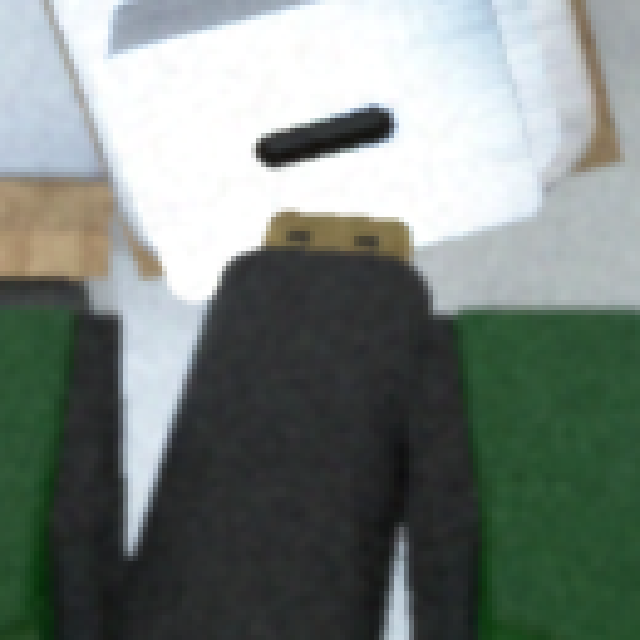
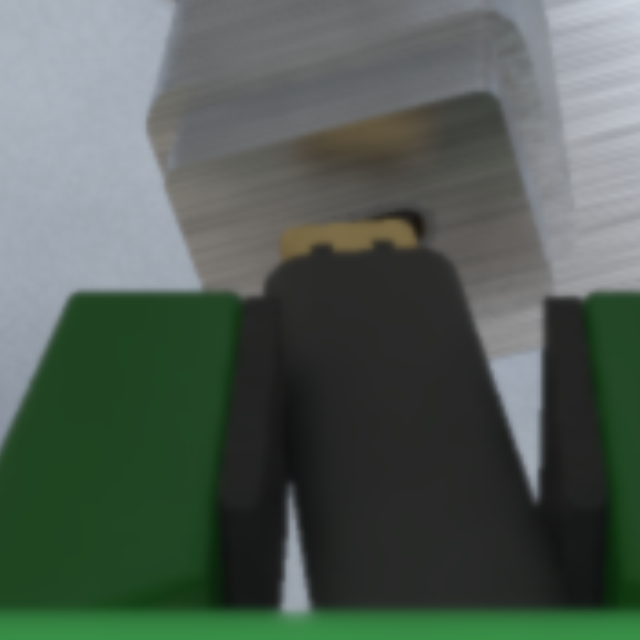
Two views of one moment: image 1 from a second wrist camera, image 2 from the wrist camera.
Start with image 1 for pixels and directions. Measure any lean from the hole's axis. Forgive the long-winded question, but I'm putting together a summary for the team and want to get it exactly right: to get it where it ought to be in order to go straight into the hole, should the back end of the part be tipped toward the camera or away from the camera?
Toward

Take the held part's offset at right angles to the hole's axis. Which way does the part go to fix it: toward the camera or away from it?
Toward the camera, 3 mm.

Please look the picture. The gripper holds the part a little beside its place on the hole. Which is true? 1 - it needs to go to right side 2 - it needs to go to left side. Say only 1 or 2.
2

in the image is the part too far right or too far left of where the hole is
too far right

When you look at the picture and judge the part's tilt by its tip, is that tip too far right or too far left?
The tip is too far right.

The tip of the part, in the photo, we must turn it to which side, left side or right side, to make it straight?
left

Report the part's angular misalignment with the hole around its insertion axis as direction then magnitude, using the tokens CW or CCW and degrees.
CW 16
